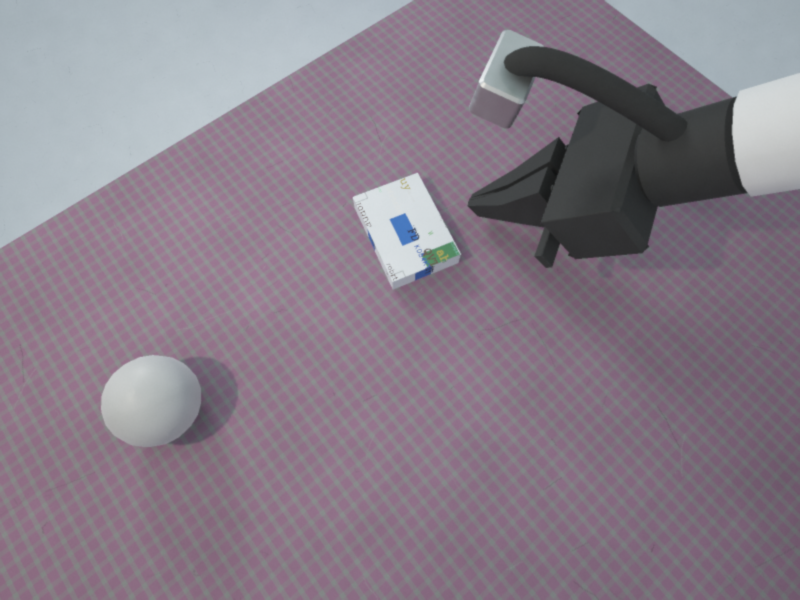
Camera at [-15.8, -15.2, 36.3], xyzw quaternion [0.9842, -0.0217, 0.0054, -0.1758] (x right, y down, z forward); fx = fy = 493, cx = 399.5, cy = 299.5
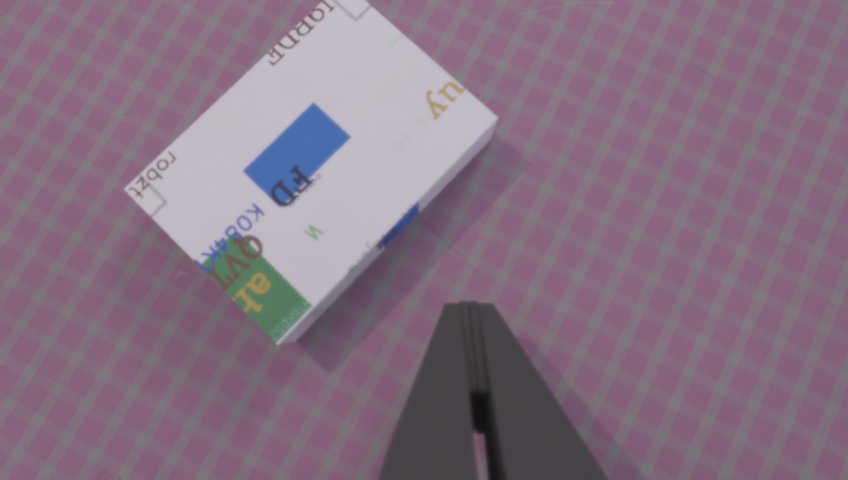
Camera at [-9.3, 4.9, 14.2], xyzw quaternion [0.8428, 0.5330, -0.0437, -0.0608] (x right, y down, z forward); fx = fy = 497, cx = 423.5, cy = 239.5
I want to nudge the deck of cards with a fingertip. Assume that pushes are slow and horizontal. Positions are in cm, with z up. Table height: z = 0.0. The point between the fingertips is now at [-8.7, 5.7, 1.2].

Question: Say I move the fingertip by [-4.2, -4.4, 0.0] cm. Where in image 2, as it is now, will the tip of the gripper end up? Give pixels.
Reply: [248, 245]

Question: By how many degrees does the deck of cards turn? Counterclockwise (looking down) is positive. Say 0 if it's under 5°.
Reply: -33
